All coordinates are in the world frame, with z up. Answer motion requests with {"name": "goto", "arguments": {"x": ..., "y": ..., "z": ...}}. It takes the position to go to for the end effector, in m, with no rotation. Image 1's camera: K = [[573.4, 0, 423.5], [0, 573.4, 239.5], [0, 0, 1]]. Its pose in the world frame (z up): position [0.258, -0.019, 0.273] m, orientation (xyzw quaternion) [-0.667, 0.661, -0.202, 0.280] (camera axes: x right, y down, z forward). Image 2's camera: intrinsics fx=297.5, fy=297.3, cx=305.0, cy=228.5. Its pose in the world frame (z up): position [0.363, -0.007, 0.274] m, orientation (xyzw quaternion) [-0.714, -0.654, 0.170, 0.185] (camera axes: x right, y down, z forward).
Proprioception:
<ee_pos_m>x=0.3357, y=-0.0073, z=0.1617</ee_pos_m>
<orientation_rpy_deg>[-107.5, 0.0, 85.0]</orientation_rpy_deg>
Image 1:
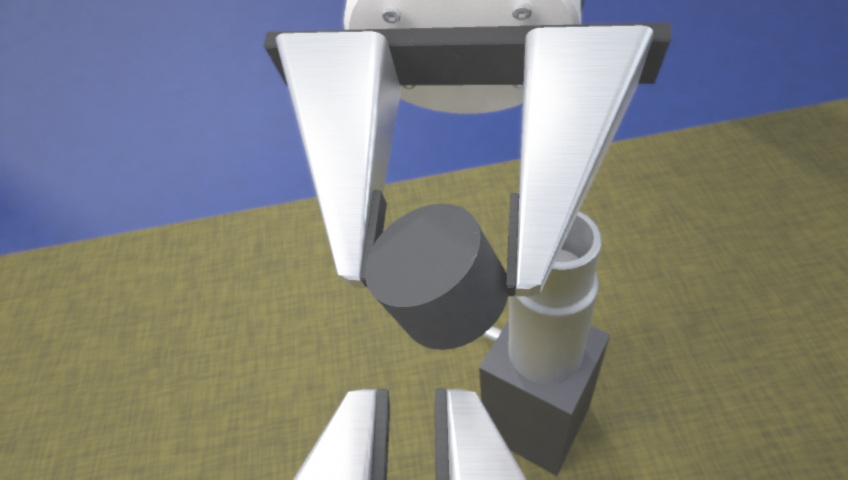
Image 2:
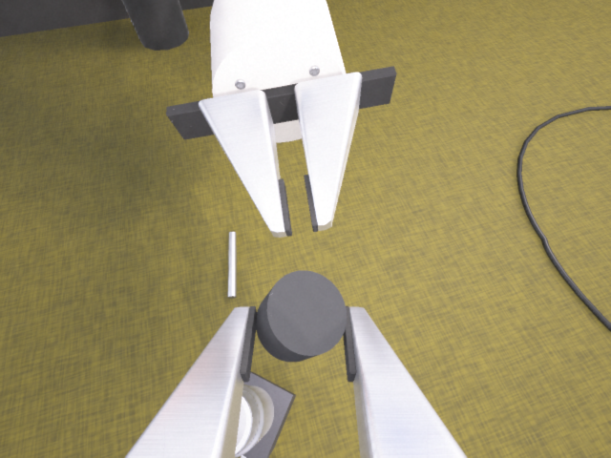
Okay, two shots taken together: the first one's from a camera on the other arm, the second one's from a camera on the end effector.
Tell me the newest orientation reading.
[-107.5, 0.0, 85.0]
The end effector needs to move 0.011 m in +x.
{"name": "goto", "arguments": {"x": 0.3467, "y": -0.0073, "z": 0.1617}}
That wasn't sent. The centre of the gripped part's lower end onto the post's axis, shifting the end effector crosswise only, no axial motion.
{"name": "goto", "arguments": {"x": 0.3676, "y": -0.0374, "z": 0.1617}}
